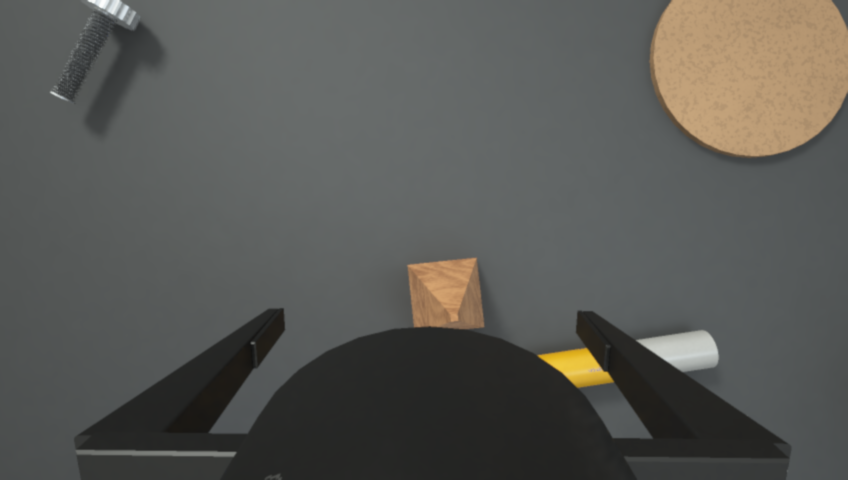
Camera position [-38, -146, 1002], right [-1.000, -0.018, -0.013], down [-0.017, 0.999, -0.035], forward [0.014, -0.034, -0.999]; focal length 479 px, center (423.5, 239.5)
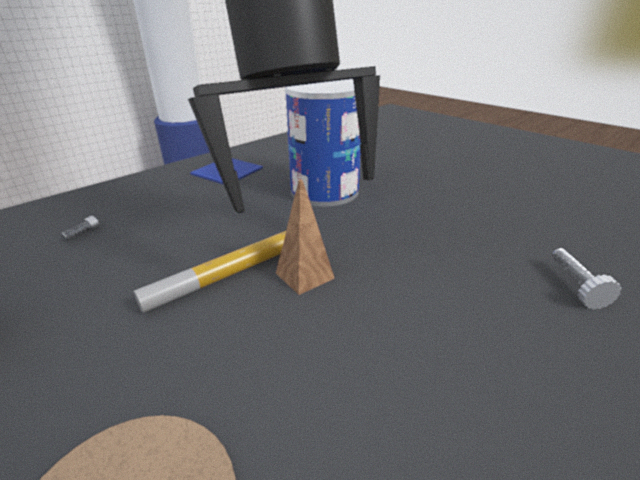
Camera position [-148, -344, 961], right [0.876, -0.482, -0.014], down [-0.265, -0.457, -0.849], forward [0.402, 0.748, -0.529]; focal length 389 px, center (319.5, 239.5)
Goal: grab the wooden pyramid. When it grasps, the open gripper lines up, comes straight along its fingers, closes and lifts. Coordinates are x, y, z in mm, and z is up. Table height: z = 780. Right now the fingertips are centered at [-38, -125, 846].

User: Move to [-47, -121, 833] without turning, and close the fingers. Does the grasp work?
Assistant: Yes.

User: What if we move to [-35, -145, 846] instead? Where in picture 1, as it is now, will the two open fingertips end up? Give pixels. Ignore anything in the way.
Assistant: [276, 258] and [566, 259]

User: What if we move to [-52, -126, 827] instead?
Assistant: [338, 312] and [599, 314]
